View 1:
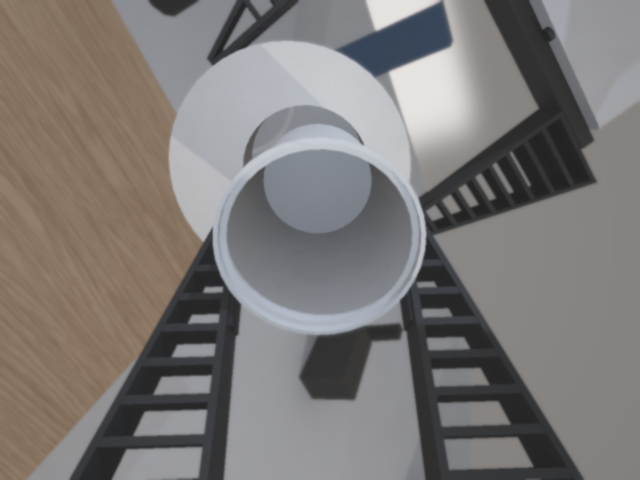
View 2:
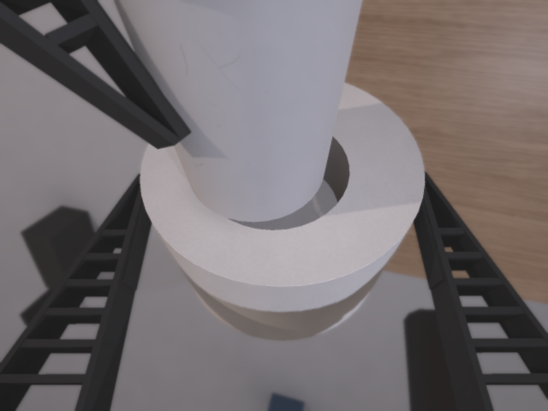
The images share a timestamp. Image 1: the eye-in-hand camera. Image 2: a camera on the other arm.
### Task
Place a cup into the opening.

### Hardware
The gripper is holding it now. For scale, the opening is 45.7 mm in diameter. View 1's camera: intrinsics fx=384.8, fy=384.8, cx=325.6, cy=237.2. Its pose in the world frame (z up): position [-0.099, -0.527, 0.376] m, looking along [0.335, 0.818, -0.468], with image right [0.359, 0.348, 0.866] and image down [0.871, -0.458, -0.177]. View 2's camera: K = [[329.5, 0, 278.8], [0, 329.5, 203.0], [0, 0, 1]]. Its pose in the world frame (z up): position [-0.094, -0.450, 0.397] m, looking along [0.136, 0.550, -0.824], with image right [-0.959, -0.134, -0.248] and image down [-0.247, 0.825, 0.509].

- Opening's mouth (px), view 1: (306, 171)
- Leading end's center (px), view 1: (317, 182)
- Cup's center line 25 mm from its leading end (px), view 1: (318, 202)
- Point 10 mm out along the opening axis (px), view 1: (305, 178)
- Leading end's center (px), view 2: (256, 163)
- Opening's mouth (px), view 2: (274, 165)
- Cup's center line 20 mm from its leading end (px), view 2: (251, 109)
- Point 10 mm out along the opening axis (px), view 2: (273, 141)
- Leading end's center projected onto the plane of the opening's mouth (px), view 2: (256, 168)
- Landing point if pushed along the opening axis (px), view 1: (317, 180)

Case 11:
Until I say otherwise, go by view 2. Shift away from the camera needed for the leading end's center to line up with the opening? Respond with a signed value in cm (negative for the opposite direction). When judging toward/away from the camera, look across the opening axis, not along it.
0.08

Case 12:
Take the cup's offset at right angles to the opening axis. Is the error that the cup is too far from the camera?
No
